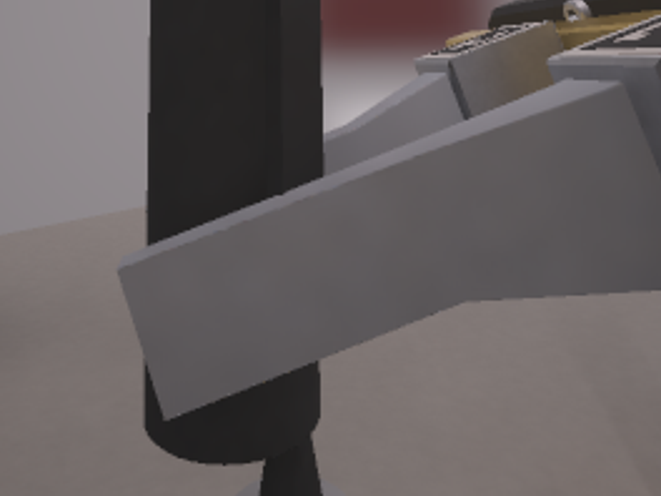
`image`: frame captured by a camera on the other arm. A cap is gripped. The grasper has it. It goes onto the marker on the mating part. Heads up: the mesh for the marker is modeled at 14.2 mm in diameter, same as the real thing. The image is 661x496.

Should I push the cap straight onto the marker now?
Not yet. Move the cap 6 mm right and 3 mm toward the camera. Then slide it straight on.
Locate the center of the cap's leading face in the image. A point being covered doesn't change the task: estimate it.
(232, 413)
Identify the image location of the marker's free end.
(289, 430)
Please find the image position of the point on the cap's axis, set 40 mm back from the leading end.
(232, 39)
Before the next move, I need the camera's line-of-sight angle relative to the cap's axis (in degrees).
64°
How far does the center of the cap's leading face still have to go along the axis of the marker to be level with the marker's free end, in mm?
0 mm
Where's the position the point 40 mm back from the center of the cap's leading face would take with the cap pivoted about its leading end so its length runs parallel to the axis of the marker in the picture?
(232, 39)
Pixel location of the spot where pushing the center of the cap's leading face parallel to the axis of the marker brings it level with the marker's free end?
(232, 415)
